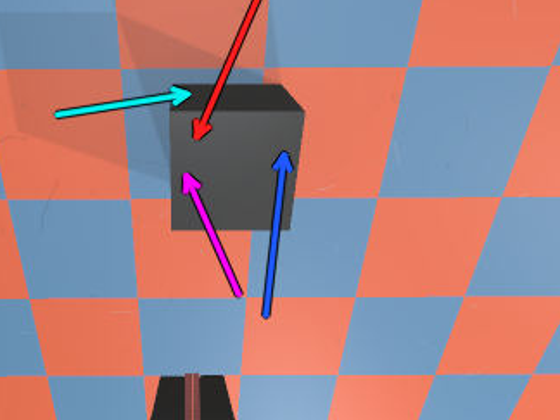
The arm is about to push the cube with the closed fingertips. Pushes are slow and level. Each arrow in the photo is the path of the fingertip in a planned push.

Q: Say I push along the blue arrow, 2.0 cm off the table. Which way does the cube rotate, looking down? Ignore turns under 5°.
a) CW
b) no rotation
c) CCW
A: c
